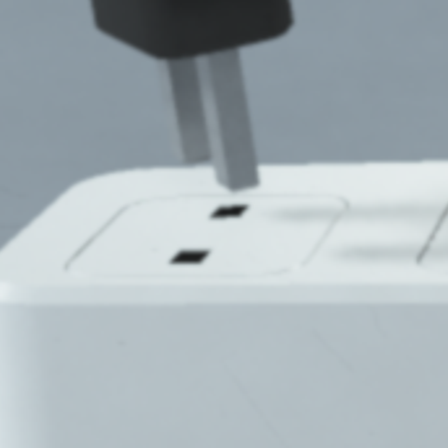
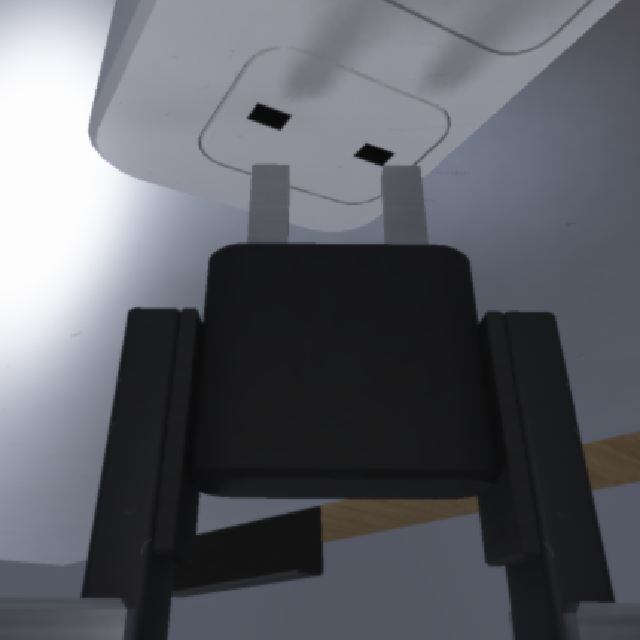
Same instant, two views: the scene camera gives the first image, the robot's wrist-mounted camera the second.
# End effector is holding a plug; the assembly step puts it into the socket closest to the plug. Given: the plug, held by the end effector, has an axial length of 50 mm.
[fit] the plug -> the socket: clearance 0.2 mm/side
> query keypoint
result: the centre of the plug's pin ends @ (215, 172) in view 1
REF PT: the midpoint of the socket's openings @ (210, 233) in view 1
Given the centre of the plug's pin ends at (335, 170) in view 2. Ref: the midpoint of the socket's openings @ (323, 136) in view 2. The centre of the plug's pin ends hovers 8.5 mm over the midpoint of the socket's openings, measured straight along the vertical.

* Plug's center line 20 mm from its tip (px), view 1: (190, 22)
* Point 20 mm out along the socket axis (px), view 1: (198, 85)
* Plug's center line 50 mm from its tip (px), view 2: (342, 486)
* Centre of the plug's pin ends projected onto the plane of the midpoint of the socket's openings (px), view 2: (332, 133)
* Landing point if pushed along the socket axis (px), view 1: (220, 235)
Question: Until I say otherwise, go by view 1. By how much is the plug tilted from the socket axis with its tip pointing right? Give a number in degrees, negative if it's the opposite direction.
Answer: 5
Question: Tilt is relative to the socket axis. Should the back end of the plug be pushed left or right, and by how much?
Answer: Right, 5°
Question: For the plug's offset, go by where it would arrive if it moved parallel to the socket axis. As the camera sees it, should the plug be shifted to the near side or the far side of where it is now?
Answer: the far side
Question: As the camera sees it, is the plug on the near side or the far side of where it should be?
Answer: the near side
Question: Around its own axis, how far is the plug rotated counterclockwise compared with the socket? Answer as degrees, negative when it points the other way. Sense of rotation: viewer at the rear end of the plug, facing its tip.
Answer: 29
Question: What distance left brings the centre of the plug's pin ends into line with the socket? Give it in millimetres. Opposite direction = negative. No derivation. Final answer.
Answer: 1.3
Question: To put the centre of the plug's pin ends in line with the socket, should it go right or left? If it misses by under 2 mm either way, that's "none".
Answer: none
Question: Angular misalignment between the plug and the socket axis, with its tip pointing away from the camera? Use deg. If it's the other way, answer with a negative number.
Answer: -1
